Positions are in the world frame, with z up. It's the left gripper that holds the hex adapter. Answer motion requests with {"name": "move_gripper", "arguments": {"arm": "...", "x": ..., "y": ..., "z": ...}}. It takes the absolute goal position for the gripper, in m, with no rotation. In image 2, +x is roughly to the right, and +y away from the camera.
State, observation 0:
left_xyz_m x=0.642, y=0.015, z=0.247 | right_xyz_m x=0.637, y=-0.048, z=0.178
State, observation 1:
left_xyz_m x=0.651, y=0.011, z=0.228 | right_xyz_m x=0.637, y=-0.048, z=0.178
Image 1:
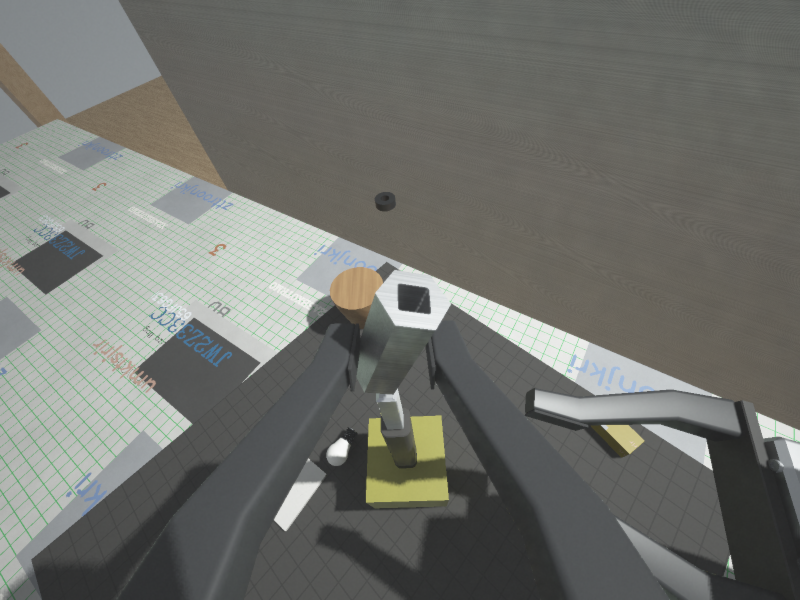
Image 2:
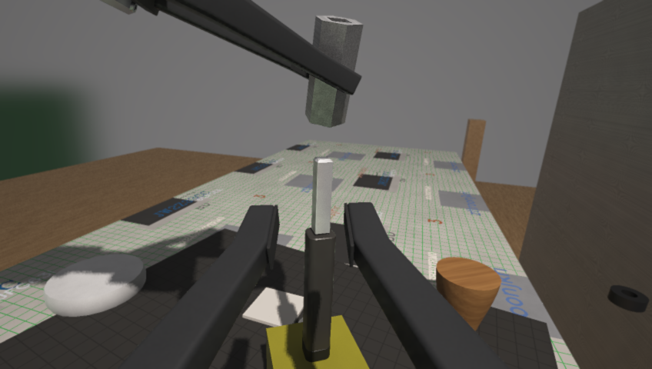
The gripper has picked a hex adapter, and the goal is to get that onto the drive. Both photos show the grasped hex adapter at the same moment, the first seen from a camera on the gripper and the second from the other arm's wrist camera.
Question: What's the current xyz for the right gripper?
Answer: x=0.637, y=-0.048, z=0.178
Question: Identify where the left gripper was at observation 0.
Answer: x=0.642, y=0.015, z=0.247
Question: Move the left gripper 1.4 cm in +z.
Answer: {"name": "move_gripper", "arguments": {"arm": "left", "x": 0.651, "y": 0.011, "z": 0.242}}
